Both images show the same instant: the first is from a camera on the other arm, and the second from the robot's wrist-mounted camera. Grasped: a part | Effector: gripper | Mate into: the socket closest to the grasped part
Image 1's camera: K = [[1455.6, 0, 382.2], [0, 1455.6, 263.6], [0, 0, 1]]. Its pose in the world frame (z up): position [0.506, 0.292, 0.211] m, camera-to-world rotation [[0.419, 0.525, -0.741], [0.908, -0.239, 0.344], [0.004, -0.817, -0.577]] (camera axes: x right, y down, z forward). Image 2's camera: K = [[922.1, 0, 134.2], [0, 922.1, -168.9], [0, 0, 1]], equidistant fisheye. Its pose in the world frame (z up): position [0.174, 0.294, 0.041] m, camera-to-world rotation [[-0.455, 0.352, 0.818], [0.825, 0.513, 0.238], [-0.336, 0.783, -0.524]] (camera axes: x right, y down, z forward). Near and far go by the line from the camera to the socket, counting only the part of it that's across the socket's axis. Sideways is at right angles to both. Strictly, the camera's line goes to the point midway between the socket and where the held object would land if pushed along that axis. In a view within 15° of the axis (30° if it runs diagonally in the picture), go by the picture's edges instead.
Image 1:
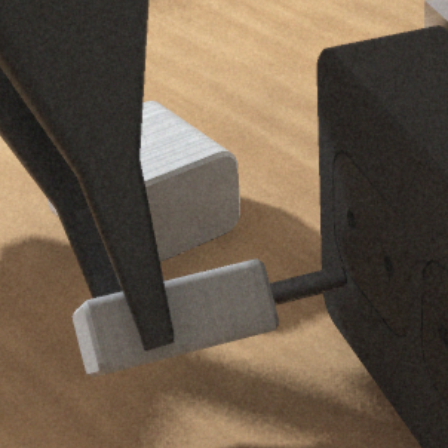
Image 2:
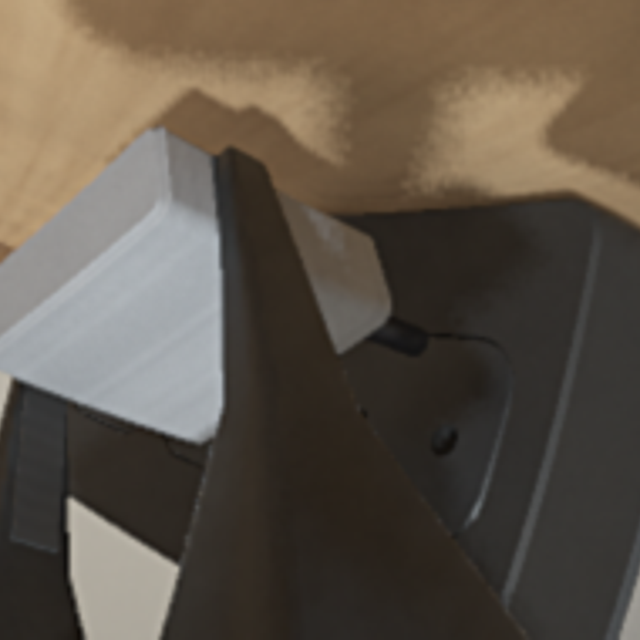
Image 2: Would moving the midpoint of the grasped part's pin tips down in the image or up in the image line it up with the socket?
Down

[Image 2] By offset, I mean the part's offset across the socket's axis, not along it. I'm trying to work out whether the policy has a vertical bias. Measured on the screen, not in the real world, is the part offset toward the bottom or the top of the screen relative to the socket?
Top

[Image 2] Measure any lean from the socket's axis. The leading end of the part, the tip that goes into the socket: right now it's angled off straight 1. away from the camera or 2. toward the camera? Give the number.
1

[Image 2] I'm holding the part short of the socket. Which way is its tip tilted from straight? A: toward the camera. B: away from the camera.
B

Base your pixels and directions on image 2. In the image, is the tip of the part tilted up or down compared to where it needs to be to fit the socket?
down

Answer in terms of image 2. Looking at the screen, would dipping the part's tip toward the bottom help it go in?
No

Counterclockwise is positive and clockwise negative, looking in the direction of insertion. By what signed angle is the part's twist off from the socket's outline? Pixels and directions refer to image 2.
+39°
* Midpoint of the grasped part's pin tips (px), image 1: [333, 279]
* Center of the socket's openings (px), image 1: [369, 243]
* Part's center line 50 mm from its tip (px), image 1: [98, 338]
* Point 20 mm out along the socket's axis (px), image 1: [280, 266]
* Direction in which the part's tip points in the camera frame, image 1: [0.93, -0.23, 0.28]
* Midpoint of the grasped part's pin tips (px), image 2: [368, 378]
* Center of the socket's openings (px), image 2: [397, 431]
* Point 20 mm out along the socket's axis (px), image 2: [295, 404]
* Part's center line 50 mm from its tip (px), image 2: [79, 258]
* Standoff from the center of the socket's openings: 8.5 mm
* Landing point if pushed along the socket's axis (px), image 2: [409, 389]
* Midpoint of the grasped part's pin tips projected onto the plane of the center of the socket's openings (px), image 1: [370, 269]
